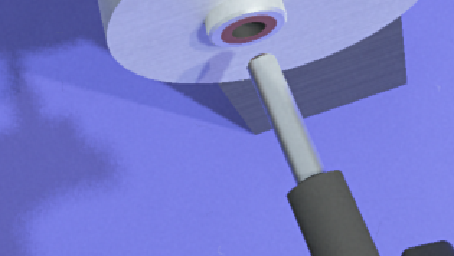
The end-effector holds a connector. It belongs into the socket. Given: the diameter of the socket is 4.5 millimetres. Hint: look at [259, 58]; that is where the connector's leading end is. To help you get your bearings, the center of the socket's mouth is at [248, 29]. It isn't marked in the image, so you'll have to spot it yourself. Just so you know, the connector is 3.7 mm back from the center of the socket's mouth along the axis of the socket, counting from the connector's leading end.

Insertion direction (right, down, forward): [-0.29, -0.85, 0.43]
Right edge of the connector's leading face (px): [269, 54]
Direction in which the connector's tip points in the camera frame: [-0.39, -0.81, 0.43]

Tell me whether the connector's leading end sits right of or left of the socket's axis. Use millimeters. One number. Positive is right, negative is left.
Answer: 0

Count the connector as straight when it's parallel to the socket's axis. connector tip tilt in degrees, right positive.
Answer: -6

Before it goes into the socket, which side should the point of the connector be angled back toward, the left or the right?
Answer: It should be angled back toward the right.
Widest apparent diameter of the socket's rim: 35 px
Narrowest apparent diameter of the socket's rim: 14 px

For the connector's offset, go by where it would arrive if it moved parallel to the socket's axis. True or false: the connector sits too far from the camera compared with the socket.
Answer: True
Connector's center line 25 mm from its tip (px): [337, 238]
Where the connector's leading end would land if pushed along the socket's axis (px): [251, 33]
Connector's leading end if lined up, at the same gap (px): [256, 54]
